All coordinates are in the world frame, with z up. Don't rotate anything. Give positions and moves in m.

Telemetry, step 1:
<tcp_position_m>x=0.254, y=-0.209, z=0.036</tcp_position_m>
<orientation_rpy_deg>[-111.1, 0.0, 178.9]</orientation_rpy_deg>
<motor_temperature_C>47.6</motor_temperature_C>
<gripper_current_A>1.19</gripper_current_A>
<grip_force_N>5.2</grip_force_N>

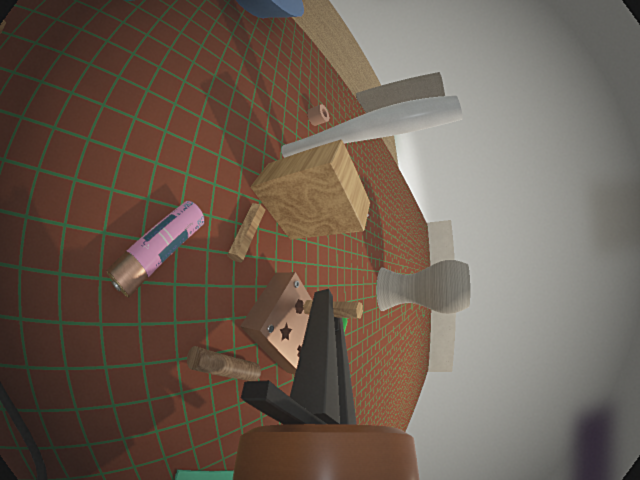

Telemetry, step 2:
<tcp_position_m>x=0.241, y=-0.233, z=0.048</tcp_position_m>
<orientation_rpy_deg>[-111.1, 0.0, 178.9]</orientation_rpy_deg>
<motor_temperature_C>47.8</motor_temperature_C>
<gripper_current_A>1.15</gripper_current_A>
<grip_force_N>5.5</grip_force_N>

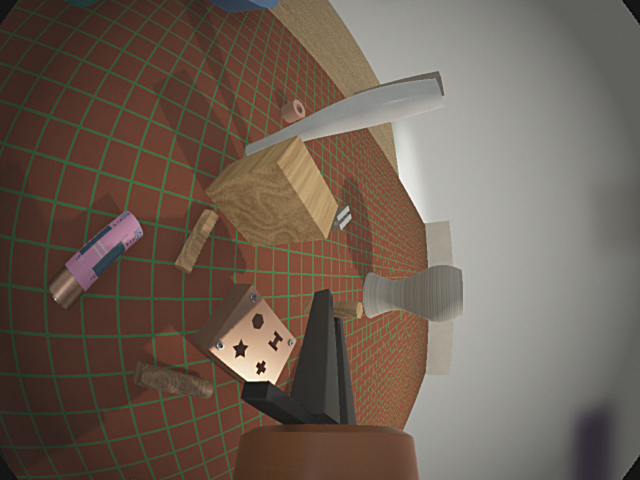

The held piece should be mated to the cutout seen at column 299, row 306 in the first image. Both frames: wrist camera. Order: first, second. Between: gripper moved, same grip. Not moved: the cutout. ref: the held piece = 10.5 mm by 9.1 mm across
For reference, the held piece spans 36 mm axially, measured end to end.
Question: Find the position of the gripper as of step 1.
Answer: x=0.254, y=-0.209, z=0.036
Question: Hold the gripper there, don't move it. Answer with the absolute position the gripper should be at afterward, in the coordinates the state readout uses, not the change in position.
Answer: x=0.241, y=-0.233, z=0.048
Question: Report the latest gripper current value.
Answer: 1.15 A
